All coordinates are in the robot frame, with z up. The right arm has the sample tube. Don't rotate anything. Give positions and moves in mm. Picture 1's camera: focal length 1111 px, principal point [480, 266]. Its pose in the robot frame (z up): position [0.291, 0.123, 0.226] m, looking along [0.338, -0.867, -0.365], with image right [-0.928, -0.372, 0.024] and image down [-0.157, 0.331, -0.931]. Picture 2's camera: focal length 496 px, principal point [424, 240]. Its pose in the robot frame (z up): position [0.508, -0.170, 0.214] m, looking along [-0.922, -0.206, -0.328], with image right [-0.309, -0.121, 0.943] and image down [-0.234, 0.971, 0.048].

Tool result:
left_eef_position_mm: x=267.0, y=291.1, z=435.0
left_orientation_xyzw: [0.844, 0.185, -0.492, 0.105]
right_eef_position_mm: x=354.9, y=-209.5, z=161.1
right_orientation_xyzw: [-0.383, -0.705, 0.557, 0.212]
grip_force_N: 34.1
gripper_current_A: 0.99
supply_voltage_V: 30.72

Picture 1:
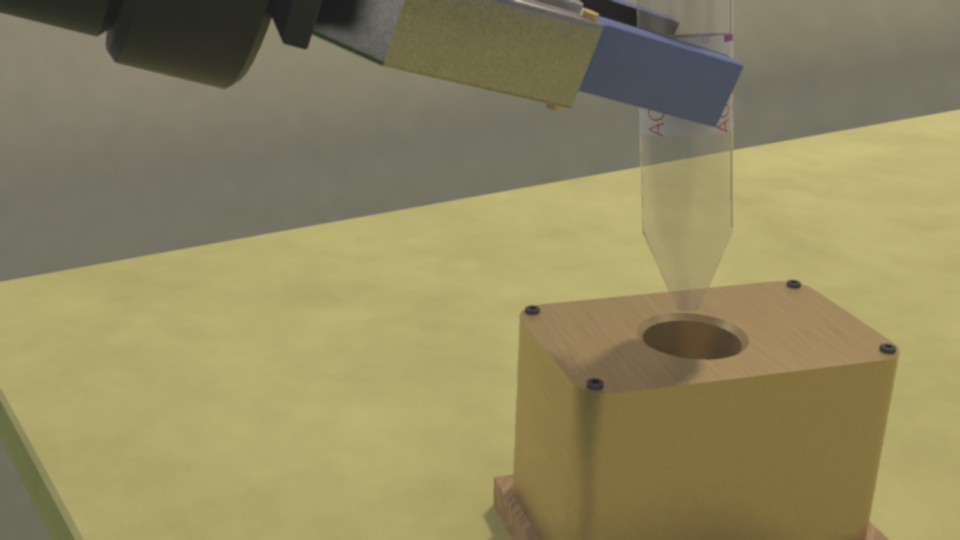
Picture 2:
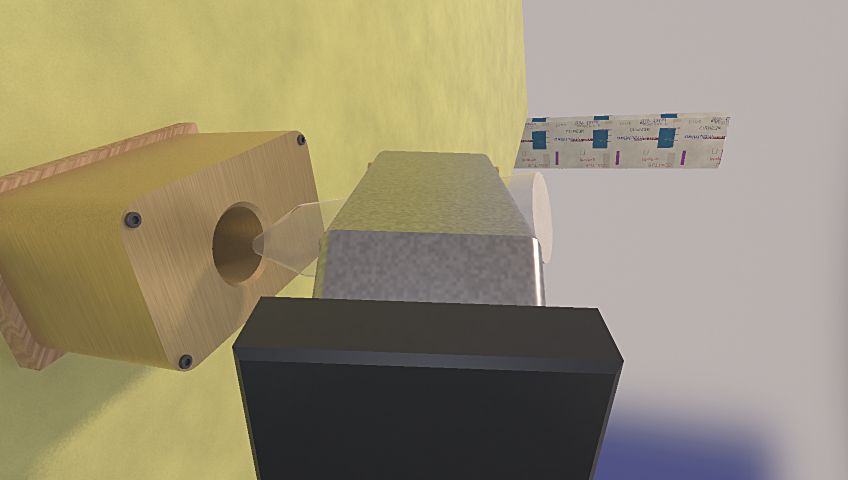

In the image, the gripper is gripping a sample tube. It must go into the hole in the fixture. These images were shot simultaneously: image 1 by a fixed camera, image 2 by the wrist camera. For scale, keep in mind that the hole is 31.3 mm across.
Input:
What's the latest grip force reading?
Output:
34.1 N
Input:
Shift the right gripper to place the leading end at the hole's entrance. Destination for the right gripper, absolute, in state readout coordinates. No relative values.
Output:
x=352.8, y=-209.8, z=152.2
